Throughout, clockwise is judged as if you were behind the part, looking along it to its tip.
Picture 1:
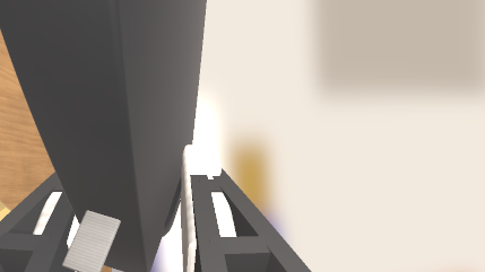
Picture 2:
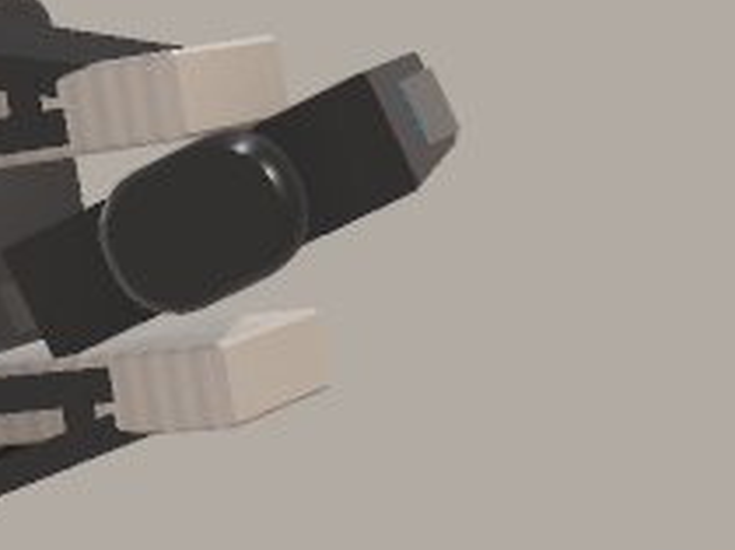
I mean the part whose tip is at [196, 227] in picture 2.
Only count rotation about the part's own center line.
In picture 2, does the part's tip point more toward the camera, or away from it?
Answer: toward

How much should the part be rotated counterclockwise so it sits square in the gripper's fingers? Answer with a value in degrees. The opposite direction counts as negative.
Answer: 16.9
